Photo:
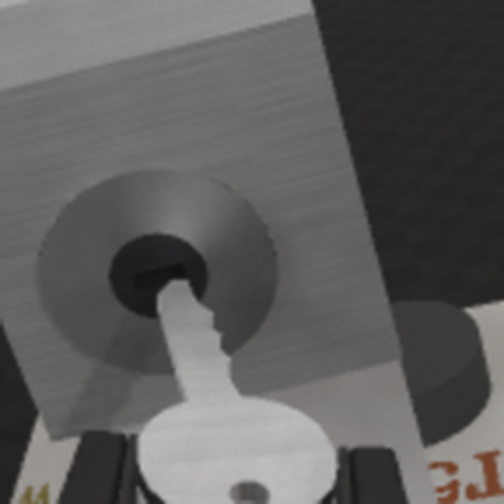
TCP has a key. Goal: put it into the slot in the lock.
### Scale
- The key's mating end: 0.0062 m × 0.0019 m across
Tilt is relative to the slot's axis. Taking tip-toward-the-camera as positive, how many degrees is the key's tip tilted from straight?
3 degrees
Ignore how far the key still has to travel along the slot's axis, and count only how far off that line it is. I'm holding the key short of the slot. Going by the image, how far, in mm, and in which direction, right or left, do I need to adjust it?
2.5 mm, left
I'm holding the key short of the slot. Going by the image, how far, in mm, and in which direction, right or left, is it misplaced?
2.5 mm, right
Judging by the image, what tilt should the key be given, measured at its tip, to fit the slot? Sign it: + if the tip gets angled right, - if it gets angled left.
8°
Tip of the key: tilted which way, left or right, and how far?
8° to the left
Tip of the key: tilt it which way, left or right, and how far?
8° to the right
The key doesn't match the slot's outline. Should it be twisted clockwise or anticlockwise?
anticlockwise
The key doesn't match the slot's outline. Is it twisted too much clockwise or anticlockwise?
clockwise
